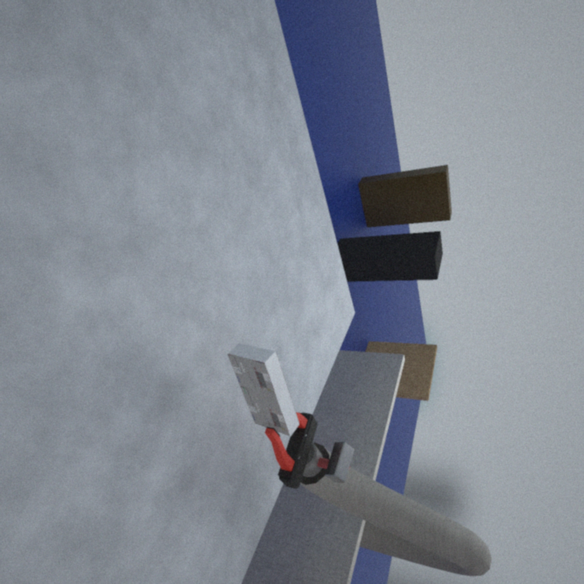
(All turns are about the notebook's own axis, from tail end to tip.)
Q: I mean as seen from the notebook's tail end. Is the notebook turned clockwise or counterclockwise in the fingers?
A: counterclockwise
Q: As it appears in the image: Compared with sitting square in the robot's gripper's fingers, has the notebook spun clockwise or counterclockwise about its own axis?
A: clockwise
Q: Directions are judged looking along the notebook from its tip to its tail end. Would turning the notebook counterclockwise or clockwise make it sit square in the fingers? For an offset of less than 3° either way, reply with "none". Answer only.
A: counterclockwise
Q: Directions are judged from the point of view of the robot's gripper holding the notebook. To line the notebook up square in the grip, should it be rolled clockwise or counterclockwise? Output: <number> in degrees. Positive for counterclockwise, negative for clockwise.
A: -9
